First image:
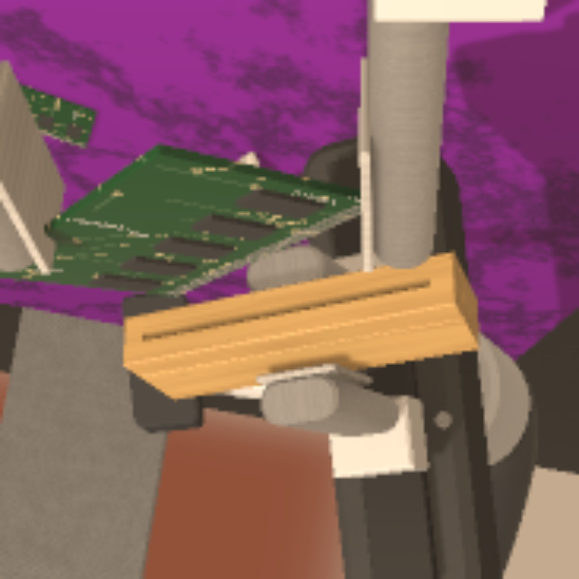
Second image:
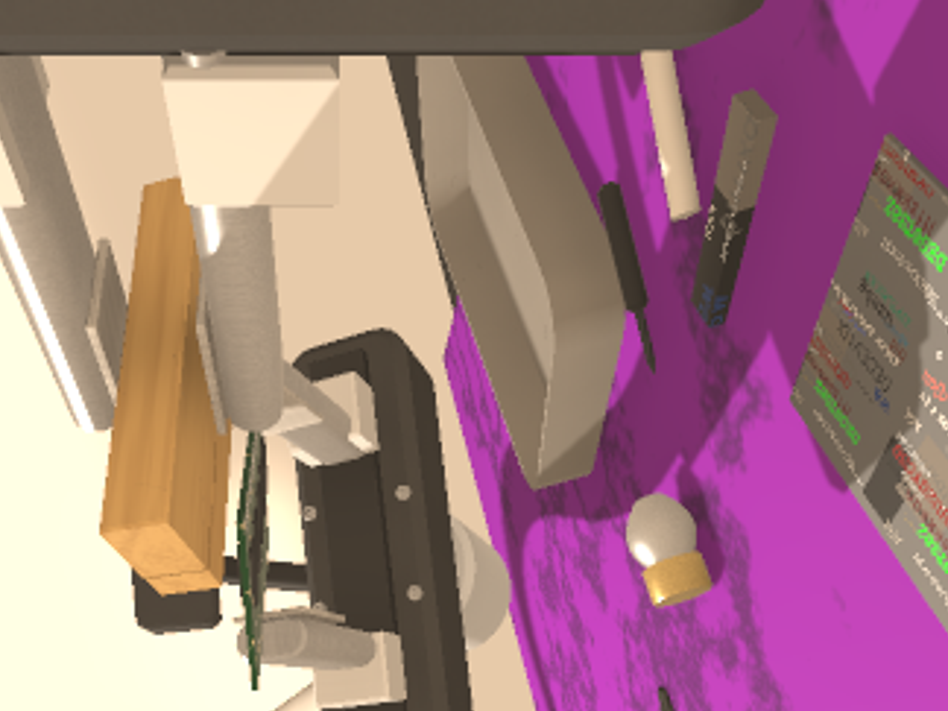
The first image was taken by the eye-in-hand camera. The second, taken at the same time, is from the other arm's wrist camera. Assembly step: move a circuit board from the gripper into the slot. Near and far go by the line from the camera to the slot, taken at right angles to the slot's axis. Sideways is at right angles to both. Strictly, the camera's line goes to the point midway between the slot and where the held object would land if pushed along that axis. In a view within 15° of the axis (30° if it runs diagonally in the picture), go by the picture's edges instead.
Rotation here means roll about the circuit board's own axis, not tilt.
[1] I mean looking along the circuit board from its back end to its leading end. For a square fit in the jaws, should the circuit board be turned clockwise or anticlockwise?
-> Clockwise
